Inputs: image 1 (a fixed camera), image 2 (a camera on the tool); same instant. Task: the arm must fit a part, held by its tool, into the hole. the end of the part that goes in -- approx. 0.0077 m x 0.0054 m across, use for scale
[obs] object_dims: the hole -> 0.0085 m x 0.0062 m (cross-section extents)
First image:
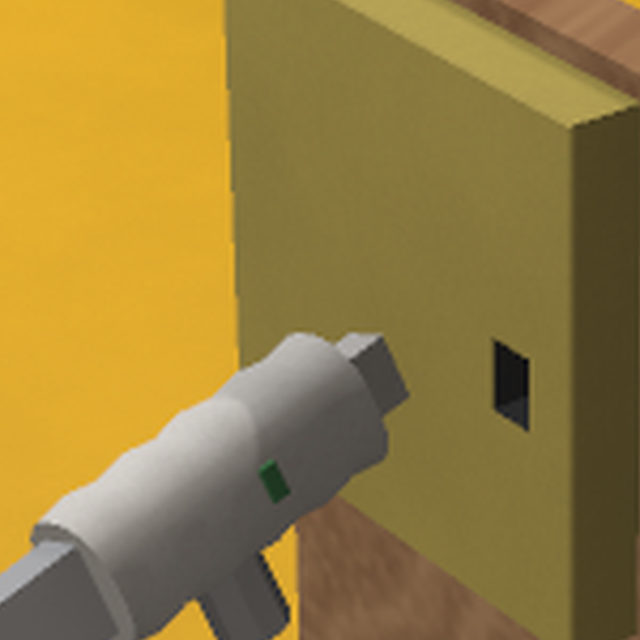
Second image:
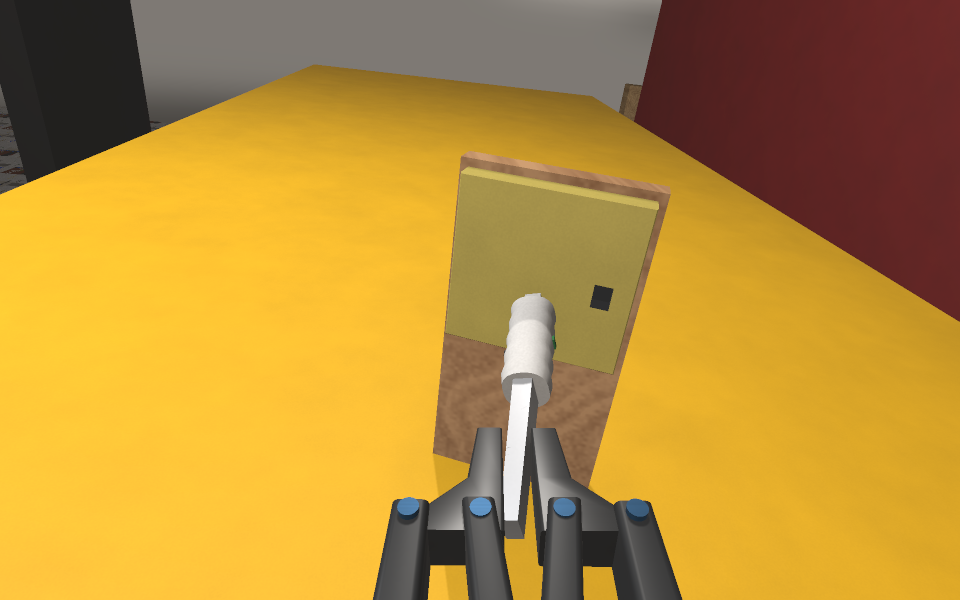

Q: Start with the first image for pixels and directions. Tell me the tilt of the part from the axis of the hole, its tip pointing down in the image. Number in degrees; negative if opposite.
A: -15
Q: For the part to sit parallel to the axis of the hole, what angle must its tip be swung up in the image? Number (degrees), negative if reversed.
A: -15
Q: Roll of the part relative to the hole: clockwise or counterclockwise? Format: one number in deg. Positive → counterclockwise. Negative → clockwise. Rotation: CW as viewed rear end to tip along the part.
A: 17
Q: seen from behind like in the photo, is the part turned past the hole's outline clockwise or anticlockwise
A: anticlockwise
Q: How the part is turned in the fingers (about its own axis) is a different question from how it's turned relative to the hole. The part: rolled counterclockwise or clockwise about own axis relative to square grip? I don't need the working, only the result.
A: counterclockwise
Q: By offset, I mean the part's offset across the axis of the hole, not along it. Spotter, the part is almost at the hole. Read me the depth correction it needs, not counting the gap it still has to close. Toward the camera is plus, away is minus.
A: +21.3 mm
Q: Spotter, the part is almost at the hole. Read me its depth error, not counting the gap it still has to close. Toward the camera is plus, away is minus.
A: -21.3 mm
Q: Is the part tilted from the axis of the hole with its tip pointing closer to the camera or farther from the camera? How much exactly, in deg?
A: 1° farther
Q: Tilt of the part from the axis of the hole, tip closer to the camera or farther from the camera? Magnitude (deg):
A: 1° farther
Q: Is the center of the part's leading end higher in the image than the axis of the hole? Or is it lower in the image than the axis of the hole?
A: higher
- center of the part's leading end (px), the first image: (381, 363)
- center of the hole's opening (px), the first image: (510, 384)
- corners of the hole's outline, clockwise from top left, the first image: (492, 336), (528, 359), (529, 433), (492, 409)
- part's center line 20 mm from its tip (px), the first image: (239, 469)
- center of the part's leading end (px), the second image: (534, 301)
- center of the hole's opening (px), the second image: (601, 298)
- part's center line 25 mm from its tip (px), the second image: (529, 353)
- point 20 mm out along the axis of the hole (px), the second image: (596, 325)
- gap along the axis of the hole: 1.2 mm
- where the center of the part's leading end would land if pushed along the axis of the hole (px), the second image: (535, 300)
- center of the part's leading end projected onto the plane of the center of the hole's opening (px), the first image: (391, 360)
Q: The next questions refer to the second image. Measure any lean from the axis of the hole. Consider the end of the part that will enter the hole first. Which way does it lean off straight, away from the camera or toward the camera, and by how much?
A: Toward the camera, 12°
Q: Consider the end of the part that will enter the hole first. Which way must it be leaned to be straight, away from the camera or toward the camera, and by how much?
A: Away from the camera, 12°
